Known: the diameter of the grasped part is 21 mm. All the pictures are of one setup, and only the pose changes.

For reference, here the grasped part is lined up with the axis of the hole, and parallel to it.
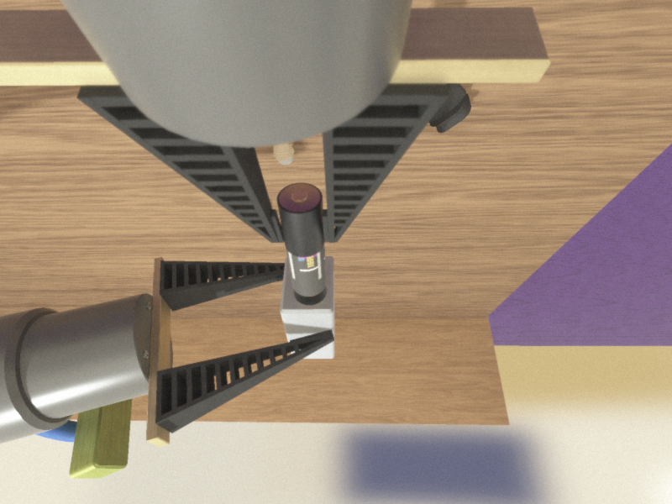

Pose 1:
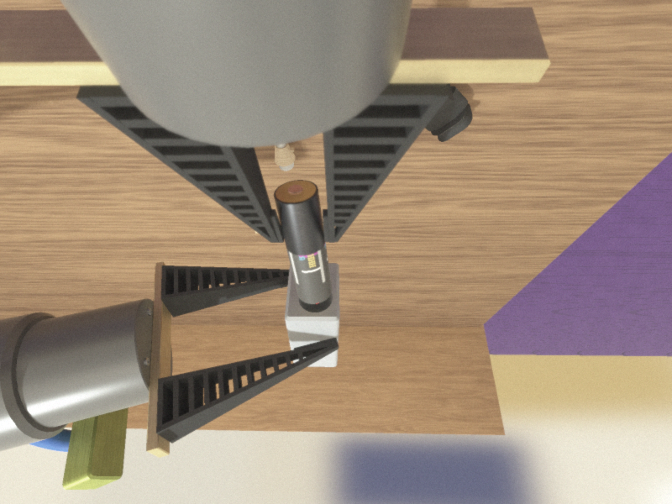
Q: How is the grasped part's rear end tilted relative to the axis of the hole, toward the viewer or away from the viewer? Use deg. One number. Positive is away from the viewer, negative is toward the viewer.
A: 9
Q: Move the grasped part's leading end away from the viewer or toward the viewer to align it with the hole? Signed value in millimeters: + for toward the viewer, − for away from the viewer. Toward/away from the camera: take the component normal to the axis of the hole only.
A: -1.8
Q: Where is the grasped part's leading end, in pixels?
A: (314, 290)
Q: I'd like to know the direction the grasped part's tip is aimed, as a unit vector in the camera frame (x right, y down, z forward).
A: [0.09, 0.74, 0.67]

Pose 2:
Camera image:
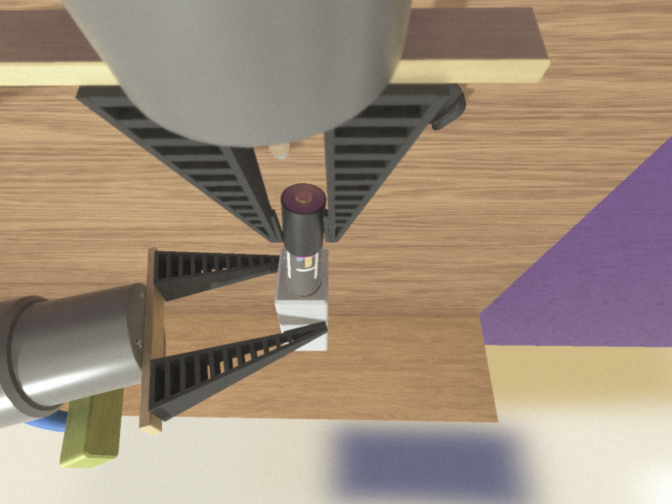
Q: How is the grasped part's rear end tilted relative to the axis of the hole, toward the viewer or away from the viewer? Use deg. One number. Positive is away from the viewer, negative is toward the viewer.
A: -1
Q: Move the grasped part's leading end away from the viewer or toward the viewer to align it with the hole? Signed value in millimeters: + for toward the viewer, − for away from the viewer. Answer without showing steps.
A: -4.4
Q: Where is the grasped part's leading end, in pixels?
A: (303, 281)
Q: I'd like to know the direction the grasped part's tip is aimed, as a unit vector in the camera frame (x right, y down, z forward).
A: [-0.08, 0.61, 0.79]

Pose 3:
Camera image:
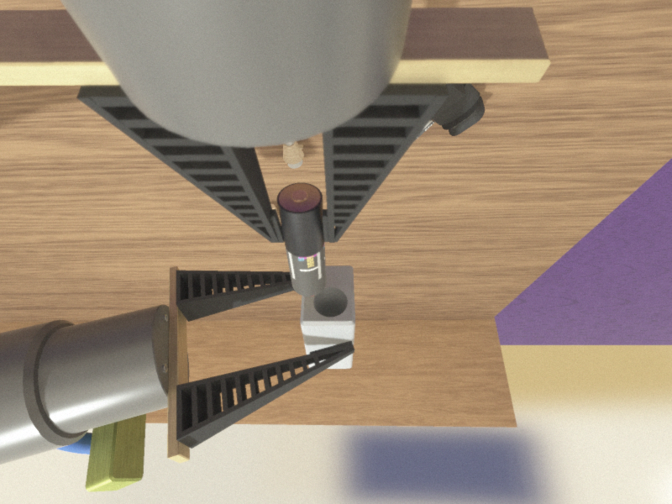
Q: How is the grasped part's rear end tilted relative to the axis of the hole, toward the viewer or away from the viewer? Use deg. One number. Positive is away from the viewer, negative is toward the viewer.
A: 0
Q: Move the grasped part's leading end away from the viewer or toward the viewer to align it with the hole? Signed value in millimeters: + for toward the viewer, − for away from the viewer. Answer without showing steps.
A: 9.1
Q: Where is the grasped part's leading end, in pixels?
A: (309, 282)
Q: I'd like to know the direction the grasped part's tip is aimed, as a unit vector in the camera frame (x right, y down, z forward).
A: [0.00, 0.62, 0.78]

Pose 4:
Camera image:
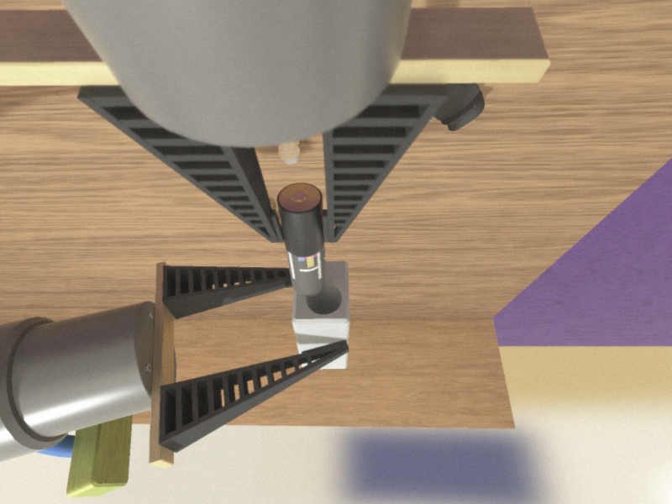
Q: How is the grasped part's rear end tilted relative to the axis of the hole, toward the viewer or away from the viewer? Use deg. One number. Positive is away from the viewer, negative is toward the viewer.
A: 0
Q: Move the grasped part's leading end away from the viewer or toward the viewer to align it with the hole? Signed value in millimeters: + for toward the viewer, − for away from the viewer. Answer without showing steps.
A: 12.5
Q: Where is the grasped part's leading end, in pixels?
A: (309, 282)
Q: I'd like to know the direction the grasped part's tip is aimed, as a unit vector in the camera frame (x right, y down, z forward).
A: [0.00, 0.62, 0.78]

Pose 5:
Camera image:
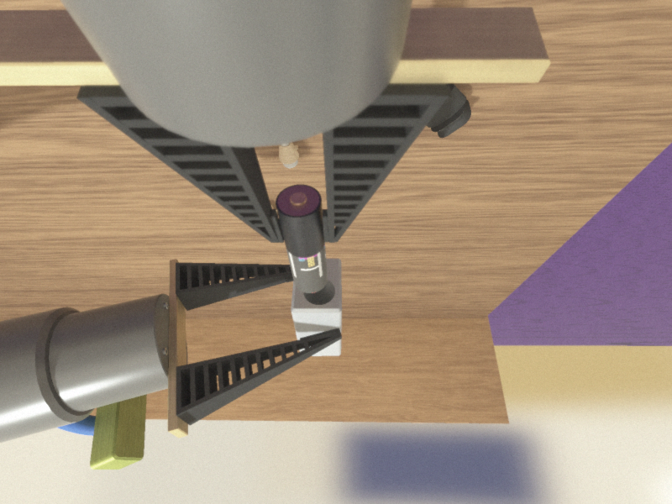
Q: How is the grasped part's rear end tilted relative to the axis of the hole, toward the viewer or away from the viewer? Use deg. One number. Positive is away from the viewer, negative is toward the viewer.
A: -4
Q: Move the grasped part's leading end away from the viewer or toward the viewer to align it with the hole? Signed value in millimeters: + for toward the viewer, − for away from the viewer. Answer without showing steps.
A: -3.4
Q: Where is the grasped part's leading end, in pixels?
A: (310, 278)
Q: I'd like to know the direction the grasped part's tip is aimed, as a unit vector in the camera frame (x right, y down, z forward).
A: [0.02, 0.57, 0.82]

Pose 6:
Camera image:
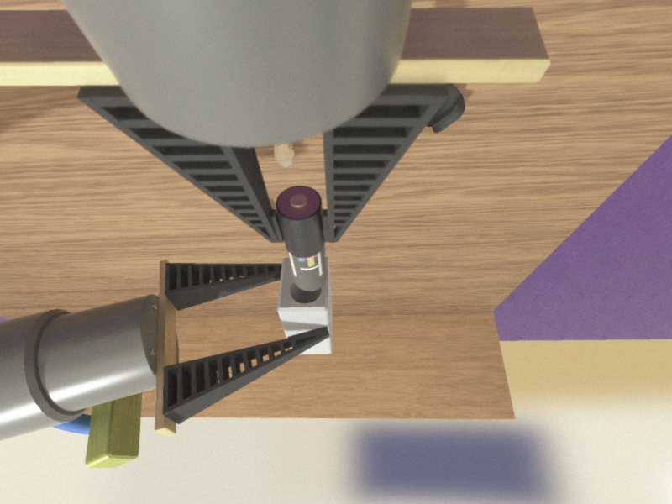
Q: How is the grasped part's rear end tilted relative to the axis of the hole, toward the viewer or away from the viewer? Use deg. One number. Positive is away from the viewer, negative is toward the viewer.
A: -6
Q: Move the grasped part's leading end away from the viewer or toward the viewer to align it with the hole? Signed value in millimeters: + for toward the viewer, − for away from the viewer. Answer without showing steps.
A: -3.8
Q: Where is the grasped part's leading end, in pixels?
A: (310, 276)
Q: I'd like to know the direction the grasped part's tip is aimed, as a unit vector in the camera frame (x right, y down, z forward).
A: [0.01, 0.54, 0.84]

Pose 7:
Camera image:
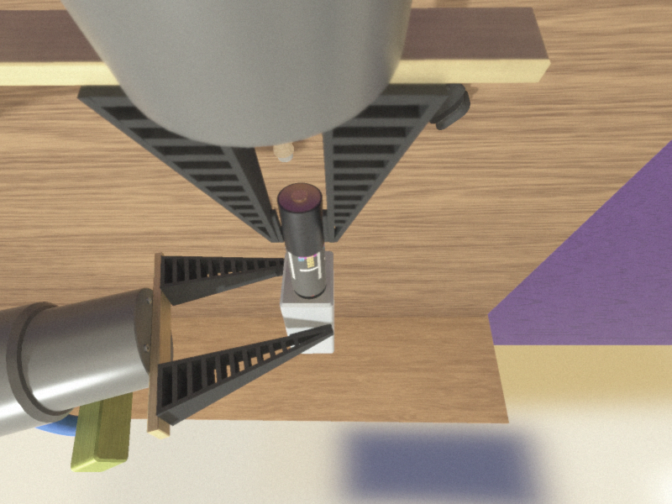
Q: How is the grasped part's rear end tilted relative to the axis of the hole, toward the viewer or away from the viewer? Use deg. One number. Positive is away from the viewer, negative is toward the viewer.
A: 0
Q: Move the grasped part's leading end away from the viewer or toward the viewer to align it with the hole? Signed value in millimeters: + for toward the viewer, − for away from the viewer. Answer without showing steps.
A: -3.6
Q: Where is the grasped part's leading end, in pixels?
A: (309, 282)
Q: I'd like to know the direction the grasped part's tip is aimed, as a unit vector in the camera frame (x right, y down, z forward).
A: [0.00, 0.62, 0.78]
